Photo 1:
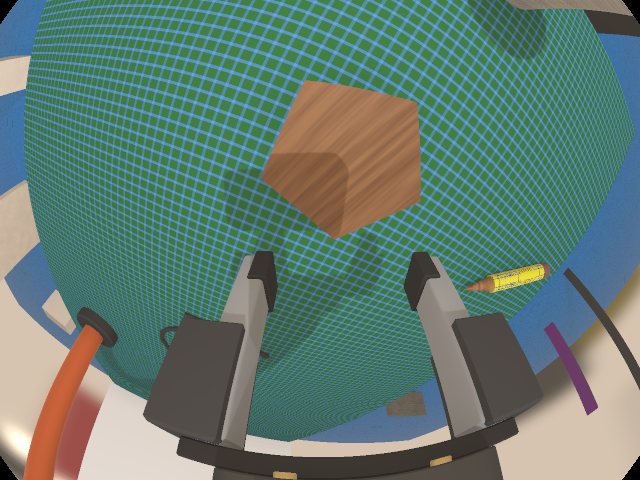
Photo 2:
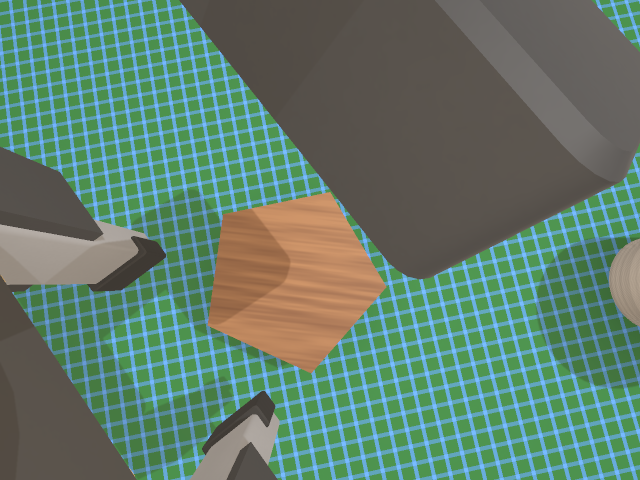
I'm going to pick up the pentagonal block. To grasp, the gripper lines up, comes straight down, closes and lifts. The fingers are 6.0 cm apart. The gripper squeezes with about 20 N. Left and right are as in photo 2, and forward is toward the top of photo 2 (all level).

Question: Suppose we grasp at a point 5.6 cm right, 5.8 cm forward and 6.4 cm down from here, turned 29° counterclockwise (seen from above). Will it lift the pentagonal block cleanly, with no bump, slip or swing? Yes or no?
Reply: No

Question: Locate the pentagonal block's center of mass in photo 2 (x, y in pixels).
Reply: (295, 277)
